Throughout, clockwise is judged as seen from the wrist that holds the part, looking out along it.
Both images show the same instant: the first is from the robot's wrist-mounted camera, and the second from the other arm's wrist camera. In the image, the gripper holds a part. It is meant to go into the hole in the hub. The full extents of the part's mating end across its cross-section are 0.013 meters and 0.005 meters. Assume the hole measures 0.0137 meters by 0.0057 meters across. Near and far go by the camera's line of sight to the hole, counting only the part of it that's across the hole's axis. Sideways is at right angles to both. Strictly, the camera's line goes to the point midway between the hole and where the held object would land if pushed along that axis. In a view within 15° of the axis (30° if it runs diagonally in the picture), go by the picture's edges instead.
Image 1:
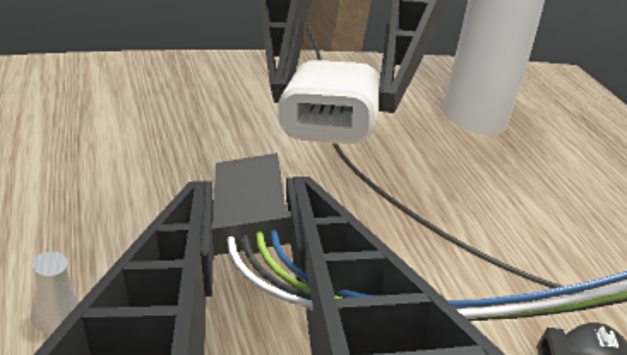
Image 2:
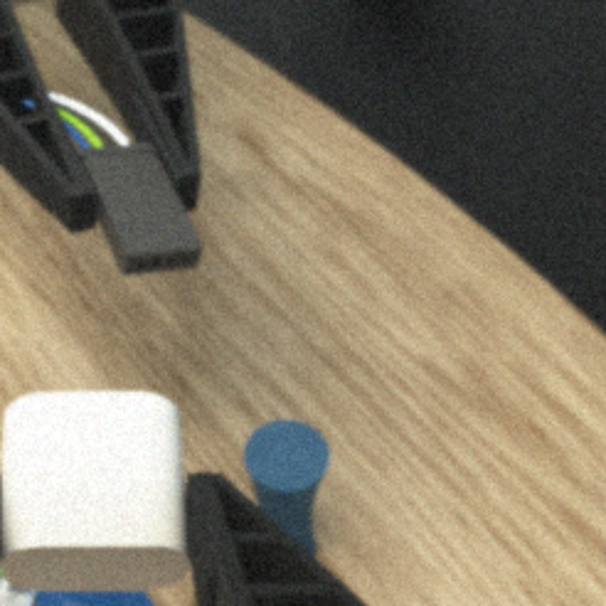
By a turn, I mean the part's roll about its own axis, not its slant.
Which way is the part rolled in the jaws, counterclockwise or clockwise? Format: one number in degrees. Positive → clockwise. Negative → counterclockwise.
-7
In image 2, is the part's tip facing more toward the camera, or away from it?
toward
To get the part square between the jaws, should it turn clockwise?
yes
